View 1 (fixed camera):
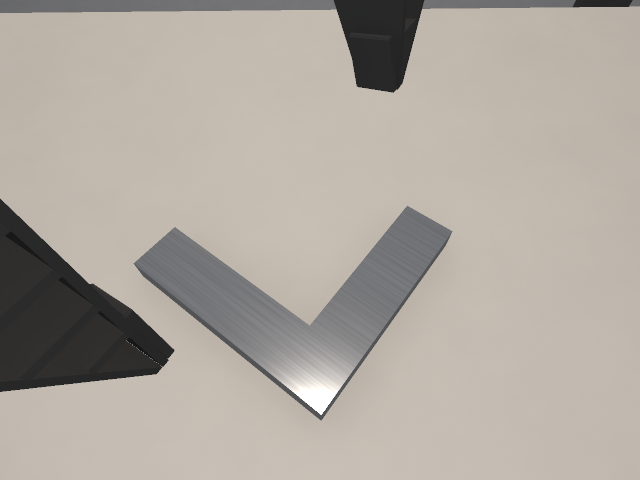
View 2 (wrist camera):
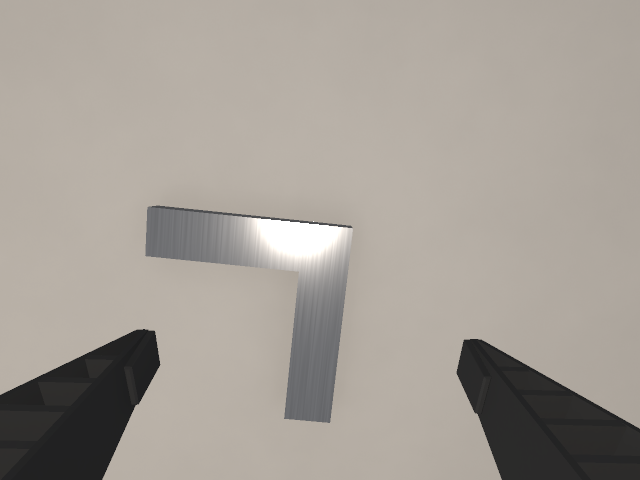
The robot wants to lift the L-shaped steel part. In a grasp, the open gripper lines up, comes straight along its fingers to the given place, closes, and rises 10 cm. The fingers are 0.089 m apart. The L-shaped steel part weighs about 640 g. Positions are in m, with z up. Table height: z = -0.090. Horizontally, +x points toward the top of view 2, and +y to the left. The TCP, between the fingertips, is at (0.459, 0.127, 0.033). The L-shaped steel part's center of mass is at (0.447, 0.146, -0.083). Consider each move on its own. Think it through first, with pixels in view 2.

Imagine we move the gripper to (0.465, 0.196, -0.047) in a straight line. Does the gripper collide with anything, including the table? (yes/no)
Path of the gripper's tip: (309, 351) to (171, 271)
Height above the table: 0.123 m to 0.043 m
Nothing is in the way.
Answer: no

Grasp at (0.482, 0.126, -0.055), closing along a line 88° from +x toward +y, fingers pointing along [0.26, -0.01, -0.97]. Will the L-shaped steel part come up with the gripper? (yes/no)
Open fingertips: (226, 231) and (400, 237)
Their height above the table: 0.035 m
Way in: clear.
Between the pads: nothing. They close 0.020 m short of it.
Answer: no
